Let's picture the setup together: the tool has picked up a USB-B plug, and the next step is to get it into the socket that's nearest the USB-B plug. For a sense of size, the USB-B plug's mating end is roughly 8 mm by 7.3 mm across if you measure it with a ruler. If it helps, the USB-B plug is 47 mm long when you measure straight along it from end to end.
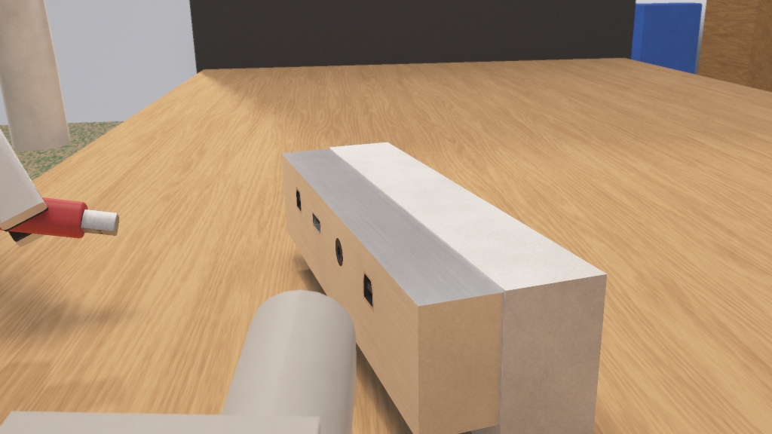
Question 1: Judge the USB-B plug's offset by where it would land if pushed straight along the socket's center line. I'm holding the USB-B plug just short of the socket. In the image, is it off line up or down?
down
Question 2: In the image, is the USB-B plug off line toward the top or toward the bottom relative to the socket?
Toward the bottom
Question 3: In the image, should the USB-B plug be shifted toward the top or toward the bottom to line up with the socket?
Toward the top
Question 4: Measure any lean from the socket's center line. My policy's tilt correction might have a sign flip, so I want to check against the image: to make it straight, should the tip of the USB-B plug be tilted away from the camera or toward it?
The tip should be tilted away from the camera.
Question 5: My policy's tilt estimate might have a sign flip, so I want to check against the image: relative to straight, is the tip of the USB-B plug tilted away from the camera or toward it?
The tip is tilted toward the camera.
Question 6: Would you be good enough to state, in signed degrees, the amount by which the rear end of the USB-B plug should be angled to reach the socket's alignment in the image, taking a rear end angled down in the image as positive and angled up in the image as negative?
+13°
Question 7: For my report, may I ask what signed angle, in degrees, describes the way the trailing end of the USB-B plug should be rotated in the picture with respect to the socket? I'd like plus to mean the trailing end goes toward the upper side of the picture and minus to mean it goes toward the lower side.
-13°
